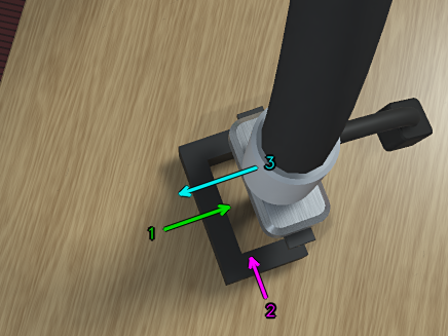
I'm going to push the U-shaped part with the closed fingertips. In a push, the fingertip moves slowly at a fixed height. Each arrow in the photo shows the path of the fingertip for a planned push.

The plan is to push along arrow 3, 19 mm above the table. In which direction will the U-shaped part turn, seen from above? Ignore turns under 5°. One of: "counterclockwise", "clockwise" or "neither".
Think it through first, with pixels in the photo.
The push goes from (255, 167) to (180, 193).
In the photo, it goes mostly left.
The center of mass is at (230, 206).
The push's line passes above the center of mass.
Pushing left, above the center of mass, turns it counterclockwise.
Answer: counterclockwise
